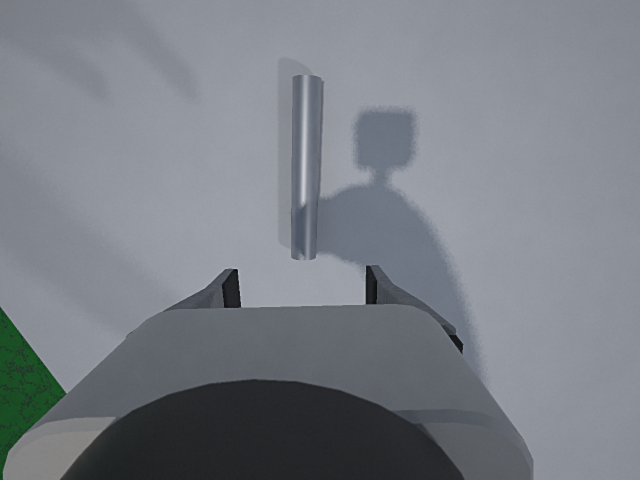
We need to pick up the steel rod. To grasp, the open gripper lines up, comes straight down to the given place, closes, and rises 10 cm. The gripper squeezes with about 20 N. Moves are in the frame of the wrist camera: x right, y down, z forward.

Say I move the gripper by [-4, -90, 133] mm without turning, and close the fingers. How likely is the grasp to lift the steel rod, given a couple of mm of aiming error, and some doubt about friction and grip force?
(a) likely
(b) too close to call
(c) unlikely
b
